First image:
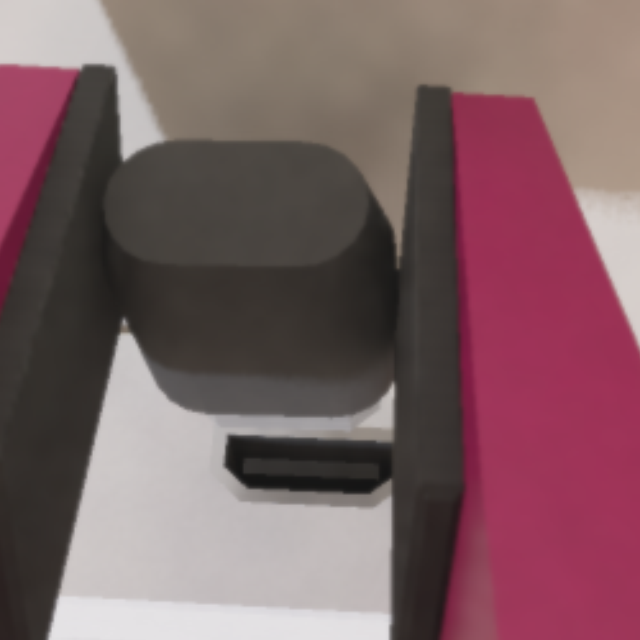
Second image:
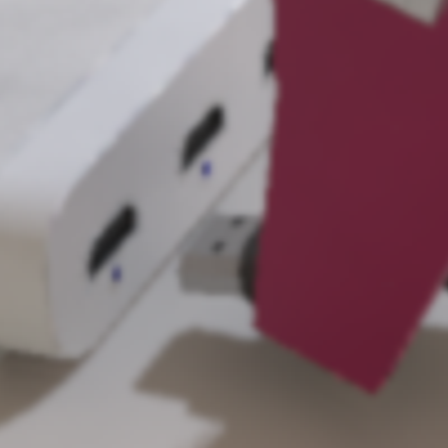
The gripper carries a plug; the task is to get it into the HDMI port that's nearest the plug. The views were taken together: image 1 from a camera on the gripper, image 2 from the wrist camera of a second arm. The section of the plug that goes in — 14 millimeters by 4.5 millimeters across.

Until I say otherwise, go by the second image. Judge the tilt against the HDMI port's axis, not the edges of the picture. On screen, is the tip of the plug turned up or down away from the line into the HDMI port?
down
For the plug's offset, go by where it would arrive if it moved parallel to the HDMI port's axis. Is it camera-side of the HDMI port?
No.
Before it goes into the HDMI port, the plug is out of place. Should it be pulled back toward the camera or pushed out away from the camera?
Pulled back
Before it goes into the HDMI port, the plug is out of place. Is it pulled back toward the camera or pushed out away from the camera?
Pushed out
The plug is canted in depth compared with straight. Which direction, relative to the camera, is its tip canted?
Away from the camera
